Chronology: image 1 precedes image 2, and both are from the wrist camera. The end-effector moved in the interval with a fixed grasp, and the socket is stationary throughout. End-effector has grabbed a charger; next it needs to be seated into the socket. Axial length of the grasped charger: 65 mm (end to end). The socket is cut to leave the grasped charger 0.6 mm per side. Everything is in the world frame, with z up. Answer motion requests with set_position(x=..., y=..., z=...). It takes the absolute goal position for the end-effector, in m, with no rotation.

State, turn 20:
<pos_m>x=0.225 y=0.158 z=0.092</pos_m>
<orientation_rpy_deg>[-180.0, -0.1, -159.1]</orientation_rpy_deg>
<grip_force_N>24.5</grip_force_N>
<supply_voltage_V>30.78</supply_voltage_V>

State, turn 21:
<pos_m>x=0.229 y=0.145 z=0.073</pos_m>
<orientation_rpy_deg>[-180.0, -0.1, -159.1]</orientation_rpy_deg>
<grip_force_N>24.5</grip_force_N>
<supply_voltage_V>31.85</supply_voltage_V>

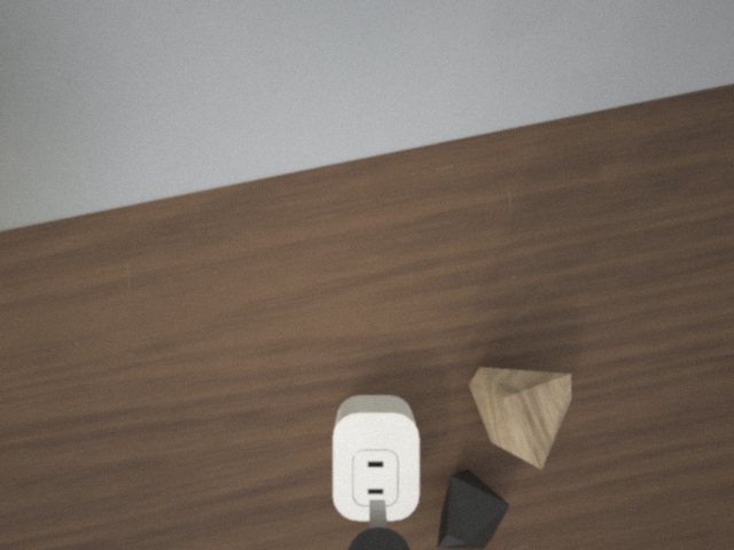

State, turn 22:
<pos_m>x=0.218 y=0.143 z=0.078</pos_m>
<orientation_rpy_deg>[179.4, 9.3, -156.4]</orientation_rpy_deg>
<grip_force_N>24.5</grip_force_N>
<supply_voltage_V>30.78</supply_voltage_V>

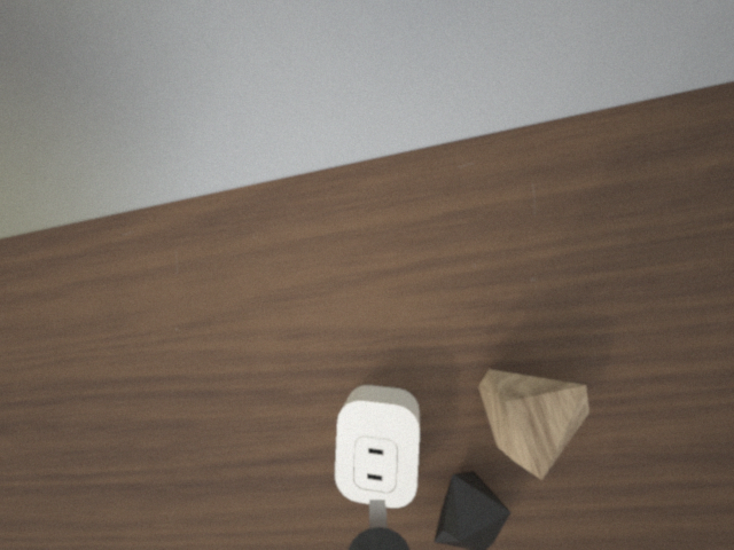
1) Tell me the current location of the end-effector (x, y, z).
x=0.218 y=0.143 z=0.078
